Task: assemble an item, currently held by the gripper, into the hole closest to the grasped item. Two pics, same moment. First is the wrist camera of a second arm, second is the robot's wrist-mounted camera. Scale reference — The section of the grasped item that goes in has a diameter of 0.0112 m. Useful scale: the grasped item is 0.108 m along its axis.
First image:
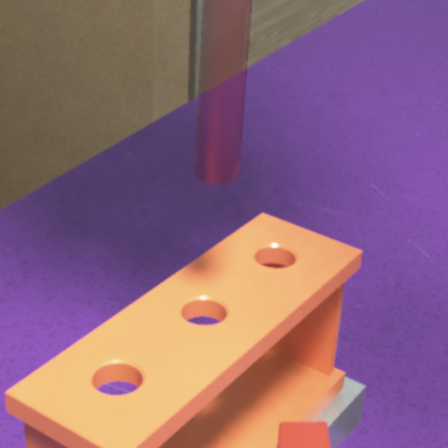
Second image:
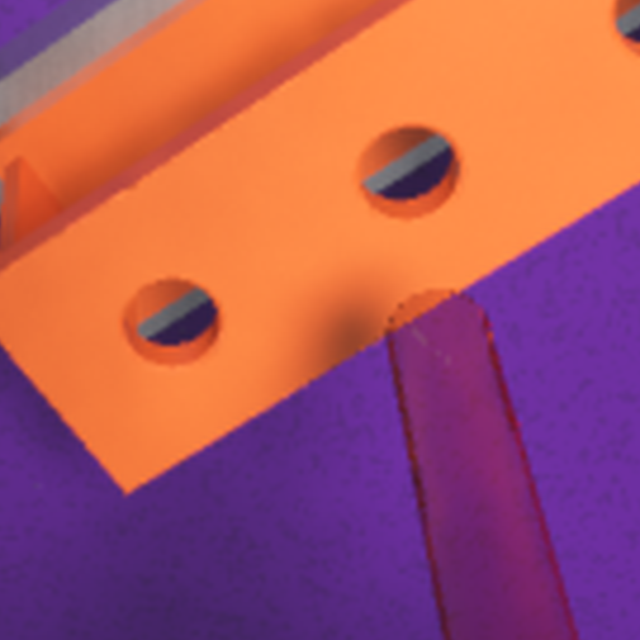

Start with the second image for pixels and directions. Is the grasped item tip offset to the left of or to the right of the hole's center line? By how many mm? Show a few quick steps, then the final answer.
Tip at (437, 331), hole at (409, 176)
Gap along the axis ≈ 40.9 mm
Pushed straight in, it lands at (392, 180)
Its miss has a component of 17.6 px to the left
Scale that way ≈ 8.13 px/mm
Offset = 17.6 / 8.13 = 2.2 mm
Answer: Left, 2.2 mm
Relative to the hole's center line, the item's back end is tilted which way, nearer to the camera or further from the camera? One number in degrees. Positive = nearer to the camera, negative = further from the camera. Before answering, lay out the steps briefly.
If it were straight, the item would be seen about 29° from end-on
It's seen about 29° from end-on
Its back end leans 29 - 29 = 0°
Answer: 0
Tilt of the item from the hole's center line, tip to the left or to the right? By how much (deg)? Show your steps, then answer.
Tip at (437, 331)
50 mm back along its center line: (500, 598)
If it were straight, that would be at (513, 592)
The difference has a component of 14.5 px to the left
At about 11.52 px/mm, that's 14.5 / 11.52 = 1.3 mm
Its back end leans asin(1.3 / 50) = 1° that way, so its tip points to the right
Answer: Right, 1 deg
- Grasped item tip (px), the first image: (216, 175)
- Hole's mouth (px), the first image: (204, 310)
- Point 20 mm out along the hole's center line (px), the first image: (206, 248)
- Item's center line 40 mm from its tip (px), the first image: (226, 20)
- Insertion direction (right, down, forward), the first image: [-0.05, 0.85, 0.52]
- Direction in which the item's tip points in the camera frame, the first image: [-0.06, 0.86, 0.50]
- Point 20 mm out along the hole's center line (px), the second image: (431, 244)
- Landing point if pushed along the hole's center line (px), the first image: (210, 308)
